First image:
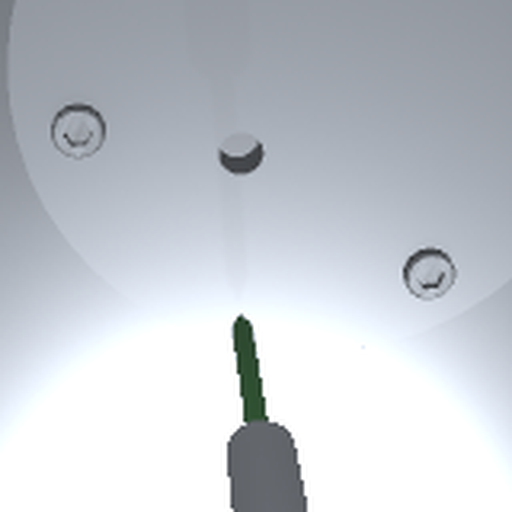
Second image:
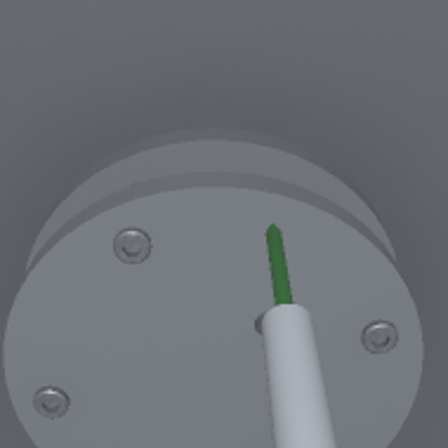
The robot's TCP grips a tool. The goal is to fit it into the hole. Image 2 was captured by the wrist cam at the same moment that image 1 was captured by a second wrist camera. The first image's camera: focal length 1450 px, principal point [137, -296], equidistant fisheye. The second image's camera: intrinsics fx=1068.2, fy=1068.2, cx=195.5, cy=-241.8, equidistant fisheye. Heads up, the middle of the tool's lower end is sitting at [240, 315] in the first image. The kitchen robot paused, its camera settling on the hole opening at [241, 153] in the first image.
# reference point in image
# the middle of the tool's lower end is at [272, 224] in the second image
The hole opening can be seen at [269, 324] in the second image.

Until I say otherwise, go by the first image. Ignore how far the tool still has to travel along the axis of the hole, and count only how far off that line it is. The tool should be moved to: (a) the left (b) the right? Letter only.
b
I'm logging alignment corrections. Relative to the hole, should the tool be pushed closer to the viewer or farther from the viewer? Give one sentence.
It should be pushed closer to the viewer.
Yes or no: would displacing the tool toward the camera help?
Yes
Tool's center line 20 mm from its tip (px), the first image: [251, 386]
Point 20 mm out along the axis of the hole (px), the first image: [252, 208]
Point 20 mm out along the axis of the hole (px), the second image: [276, 383]
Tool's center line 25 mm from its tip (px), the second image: [282, 292]
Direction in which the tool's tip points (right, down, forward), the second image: [0.00, 0.00, 1.00]
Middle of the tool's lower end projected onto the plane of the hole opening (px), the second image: [271, 220]
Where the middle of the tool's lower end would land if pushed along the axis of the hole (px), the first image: [239, 310]
